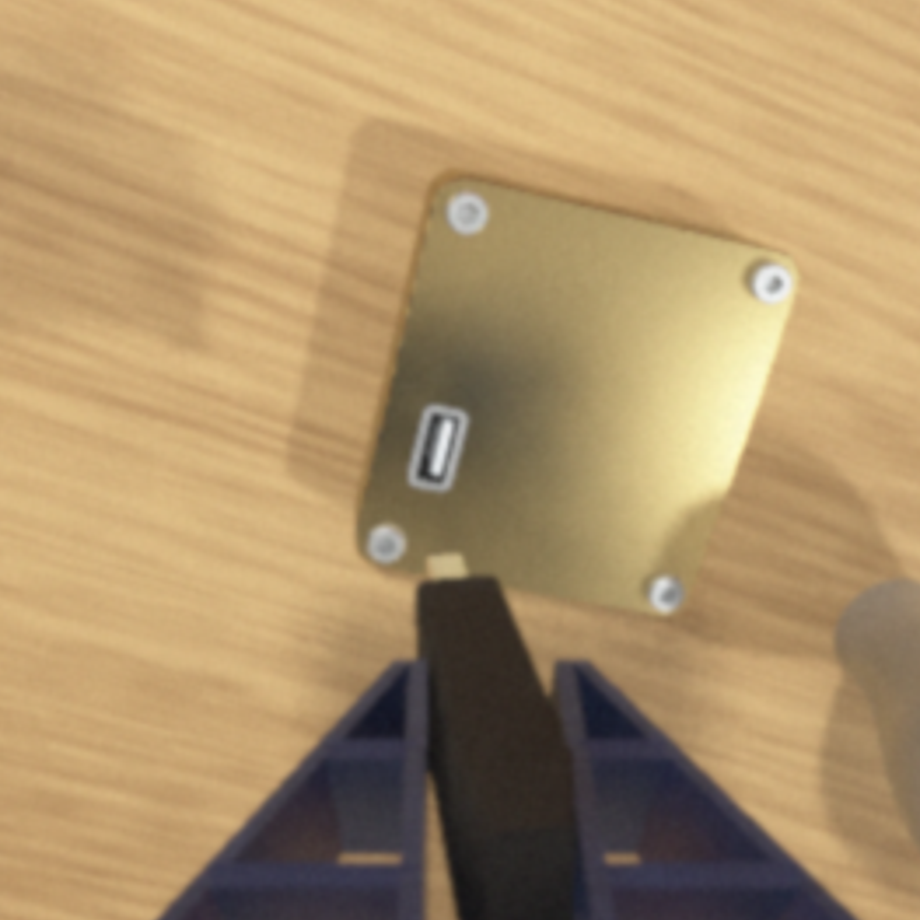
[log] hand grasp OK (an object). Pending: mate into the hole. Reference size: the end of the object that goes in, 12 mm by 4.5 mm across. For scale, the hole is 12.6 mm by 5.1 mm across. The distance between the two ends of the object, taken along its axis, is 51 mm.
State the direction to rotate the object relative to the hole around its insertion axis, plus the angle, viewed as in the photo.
clockwise, 14°
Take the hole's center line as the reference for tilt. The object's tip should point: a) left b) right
b
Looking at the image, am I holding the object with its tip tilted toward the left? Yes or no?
Yes
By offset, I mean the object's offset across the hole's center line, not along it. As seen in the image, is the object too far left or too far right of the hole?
Too far left
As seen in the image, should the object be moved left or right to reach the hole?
Right
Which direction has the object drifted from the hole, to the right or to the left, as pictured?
It has drifted to the left.
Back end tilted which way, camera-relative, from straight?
Toward the camera.
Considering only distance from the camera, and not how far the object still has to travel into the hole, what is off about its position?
It is too far from the camera
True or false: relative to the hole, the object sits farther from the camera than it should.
True
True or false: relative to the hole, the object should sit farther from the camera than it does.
False
